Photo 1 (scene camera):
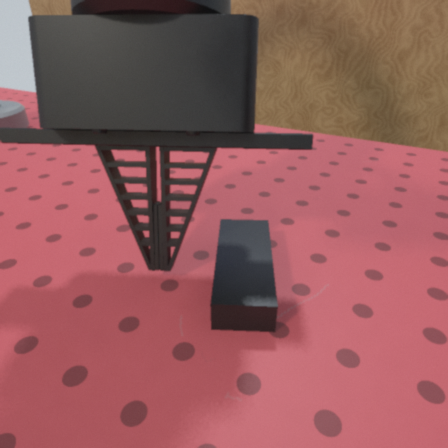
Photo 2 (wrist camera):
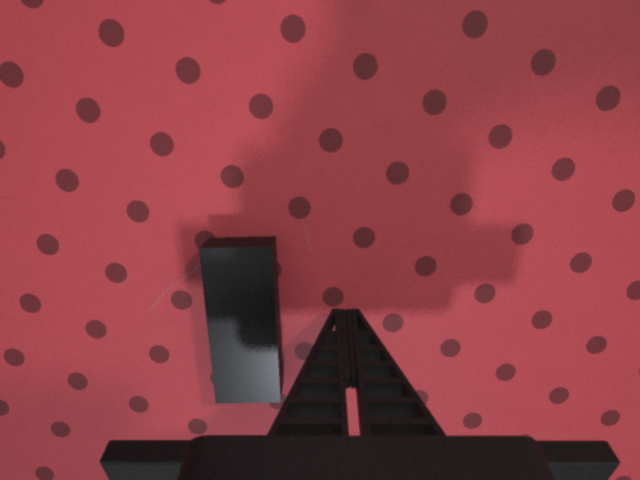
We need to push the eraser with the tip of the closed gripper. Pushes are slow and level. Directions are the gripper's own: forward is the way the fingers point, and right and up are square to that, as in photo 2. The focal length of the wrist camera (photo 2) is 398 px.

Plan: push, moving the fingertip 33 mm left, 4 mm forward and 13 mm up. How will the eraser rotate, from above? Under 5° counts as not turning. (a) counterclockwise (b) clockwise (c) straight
a

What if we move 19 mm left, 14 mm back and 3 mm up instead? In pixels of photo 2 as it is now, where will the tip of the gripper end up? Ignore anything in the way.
(291, 338)

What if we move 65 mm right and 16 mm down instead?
(511, 345)
